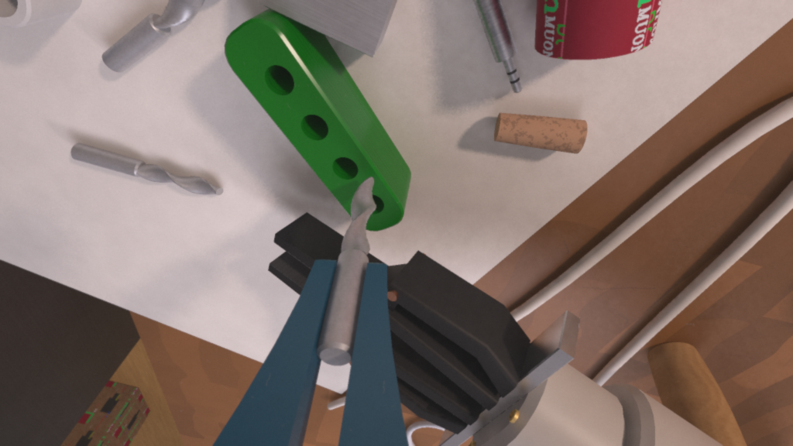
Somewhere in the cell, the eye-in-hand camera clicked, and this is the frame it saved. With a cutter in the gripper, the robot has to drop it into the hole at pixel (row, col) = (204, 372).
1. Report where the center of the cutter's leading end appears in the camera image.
(367, 186)
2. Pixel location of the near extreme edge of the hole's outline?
(375, 195)
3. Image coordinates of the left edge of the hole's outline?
(360, 200)
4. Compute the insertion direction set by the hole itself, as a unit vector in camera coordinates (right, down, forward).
[0.13, -0.64, 0.76]
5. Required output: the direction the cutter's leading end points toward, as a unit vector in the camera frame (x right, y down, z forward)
[0.03, -0.61, 0.79]
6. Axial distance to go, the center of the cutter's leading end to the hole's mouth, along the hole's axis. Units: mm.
6 mm
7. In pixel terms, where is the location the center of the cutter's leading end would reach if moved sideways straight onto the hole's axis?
(369, 213)
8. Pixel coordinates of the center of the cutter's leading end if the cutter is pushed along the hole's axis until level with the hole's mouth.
(370, 177)
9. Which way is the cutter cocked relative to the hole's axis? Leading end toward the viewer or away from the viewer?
Away
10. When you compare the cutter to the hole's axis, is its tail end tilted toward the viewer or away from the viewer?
Toward
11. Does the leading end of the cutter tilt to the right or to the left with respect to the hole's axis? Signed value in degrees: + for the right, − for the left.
-5
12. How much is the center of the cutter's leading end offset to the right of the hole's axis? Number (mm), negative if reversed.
-4
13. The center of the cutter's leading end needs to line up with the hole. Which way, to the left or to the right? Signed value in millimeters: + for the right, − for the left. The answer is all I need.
+4
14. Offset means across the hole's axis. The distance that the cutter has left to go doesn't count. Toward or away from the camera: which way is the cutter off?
Toward the camera
